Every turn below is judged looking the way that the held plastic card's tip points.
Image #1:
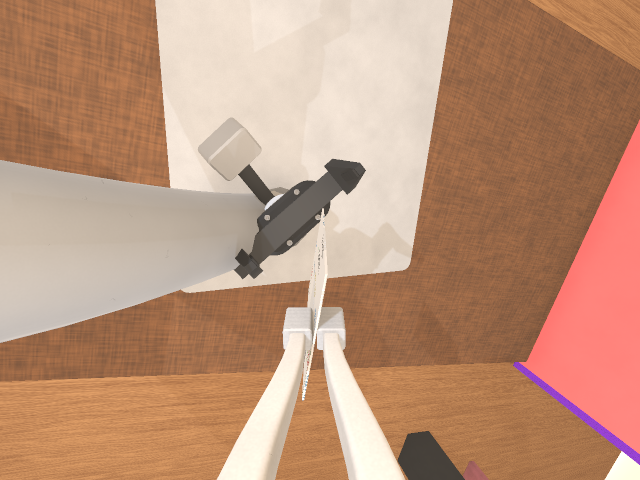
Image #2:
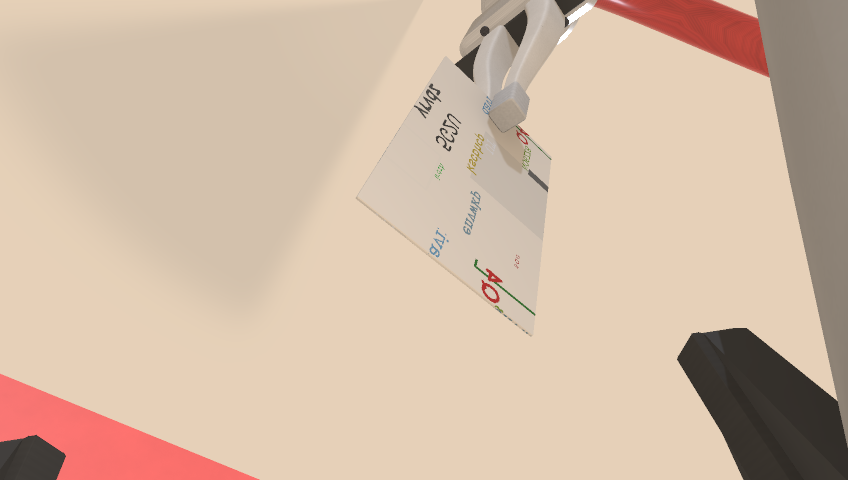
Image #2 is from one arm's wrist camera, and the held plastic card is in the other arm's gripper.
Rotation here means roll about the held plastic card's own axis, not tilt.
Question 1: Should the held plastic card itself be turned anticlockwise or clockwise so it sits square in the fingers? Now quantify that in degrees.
9 deg anticlockwise
